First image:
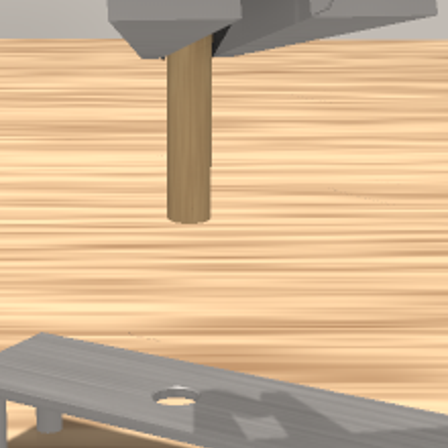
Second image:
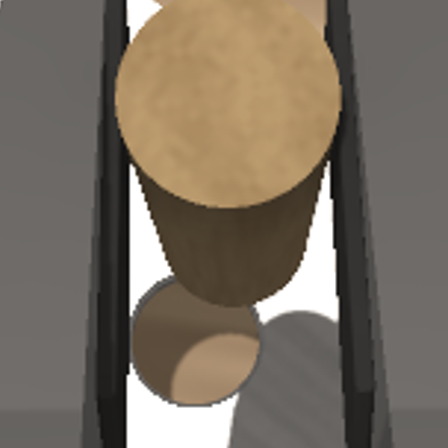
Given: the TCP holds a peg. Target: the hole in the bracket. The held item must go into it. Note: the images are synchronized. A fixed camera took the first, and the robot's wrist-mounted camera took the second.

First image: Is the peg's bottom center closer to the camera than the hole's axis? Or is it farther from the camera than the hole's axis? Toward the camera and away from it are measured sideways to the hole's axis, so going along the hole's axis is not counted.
farther
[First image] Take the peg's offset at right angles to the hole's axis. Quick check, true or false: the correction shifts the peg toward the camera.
True
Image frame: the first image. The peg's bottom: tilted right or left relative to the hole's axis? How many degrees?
0 deg
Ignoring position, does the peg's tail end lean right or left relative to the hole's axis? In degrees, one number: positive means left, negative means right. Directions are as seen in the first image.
0
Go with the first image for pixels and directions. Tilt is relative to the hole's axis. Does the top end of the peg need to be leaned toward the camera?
No
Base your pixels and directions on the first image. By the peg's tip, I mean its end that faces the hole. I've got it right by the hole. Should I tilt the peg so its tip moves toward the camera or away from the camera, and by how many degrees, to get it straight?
Tip toward the camera, 3°
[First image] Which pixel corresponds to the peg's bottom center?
[189, 217]
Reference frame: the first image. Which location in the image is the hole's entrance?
[175, 395]
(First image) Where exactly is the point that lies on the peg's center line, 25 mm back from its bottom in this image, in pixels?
[189, 72]
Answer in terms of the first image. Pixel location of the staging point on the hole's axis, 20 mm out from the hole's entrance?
[175, 283]
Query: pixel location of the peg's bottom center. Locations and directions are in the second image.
[234, 233]
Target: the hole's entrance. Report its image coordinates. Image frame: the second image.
[195, 338]
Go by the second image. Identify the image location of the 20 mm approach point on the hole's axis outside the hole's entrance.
[187, 294]
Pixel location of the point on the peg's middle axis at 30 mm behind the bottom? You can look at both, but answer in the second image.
[229, 139]
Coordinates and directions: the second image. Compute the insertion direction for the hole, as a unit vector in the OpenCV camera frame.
[0.01, 0.31, 0.95]
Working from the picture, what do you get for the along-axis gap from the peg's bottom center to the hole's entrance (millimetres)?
31.1 mm
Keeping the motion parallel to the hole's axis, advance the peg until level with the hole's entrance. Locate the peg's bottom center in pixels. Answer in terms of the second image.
[235, 315]
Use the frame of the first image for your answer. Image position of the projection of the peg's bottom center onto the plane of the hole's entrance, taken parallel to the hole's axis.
[189, 391]
